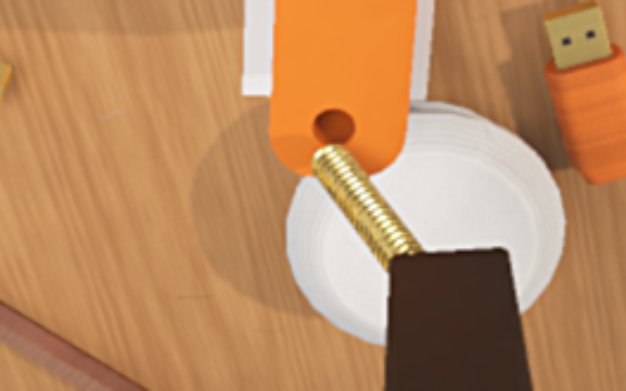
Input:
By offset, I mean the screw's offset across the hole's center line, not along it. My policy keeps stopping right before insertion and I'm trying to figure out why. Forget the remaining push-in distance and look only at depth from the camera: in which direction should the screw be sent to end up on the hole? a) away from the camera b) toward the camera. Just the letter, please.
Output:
b
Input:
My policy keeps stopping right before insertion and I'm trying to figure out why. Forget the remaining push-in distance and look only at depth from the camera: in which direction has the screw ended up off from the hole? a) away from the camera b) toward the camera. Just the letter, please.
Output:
a
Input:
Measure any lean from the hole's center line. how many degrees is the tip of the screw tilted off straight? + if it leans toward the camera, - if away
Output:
+5°
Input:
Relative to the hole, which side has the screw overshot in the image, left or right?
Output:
Left
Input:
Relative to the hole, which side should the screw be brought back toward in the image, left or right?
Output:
Right
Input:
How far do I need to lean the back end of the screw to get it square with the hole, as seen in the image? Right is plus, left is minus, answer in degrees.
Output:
-25°
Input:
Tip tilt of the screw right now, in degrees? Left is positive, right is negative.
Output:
+25°
